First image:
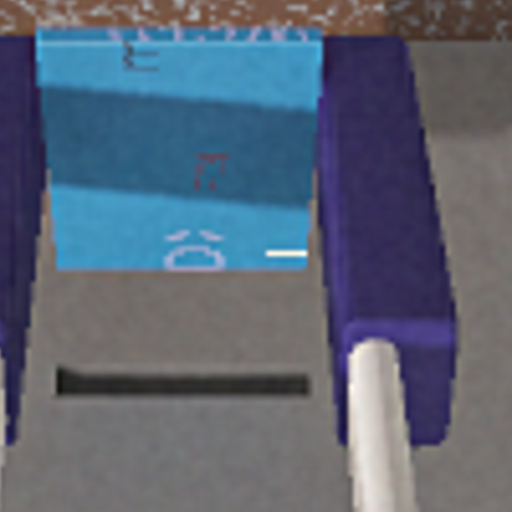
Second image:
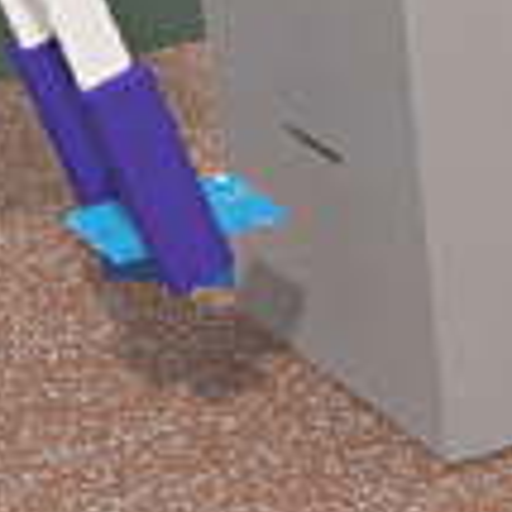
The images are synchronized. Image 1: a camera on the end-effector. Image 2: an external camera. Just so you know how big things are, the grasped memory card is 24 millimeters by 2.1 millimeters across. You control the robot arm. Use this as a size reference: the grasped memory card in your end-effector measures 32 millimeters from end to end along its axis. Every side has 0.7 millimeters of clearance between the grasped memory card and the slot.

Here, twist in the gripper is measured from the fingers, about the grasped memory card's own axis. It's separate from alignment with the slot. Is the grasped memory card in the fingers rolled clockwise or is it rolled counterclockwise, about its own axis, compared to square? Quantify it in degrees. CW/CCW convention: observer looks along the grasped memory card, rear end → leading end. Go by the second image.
0°
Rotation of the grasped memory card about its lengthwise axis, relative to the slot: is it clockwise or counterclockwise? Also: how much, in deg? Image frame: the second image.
0°
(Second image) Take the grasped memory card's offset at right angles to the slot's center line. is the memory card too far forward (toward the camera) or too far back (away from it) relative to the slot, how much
too far back, 2.2 mm
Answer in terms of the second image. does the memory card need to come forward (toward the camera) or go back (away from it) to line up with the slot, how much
forward, 2.2 mm
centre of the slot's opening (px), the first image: (182, 380)
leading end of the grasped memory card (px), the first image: (181, 260)
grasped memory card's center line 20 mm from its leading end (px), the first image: (180, 127)
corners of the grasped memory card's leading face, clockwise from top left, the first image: (58, 251), (304, 251), (305, 269), (57, 268)
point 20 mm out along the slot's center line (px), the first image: (181, 263)
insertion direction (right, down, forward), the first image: [0.00, 0.64, 0.76]
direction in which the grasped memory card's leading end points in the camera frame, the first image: [0.00, 0.64, 0.76]
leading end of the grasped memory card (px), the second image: (256, 195)
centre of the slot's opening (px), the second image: (312, 147)
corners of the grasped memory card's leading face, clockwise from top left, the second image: (229, 172), (283, 208), (284, 219), (230, 183)
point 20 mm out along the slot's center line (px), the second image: (210, 173)
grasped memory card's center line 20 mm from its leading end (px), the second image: (153, 222)
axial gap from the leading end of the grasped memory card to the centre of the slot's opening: 11.7 mm
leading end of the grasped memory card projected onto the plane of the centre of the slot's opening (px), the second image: (315, 180)
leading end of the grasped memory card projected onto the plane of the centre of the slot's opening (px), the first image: (182, 328)
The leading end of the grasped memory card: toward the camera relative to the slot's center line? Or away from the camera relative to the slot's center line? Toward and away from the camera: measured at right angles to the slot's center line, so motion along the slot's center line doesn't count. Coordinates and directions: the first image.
away
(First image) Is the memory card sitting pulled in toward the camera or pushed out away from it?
Pushed out away from the camera, 6.4 mm.
